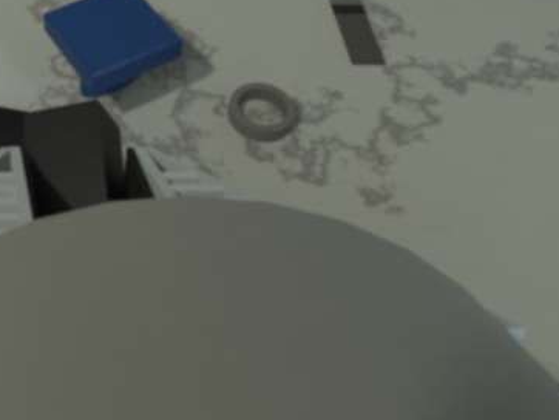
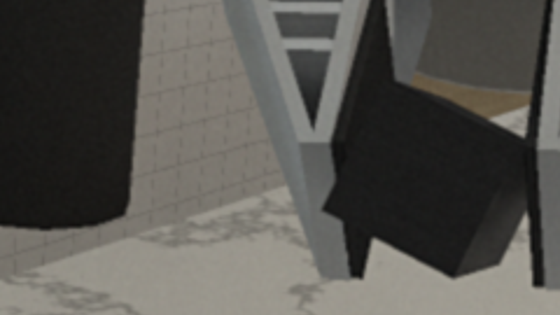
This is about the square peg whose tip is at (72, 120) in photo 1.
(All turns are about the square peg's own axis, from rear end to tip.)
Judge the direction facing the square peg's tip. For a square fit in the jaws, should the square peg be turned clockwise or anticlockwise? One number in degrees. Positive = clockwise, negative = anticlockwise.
-25
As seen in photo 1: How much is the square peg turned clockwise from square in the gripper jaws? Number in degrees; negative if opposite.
-25
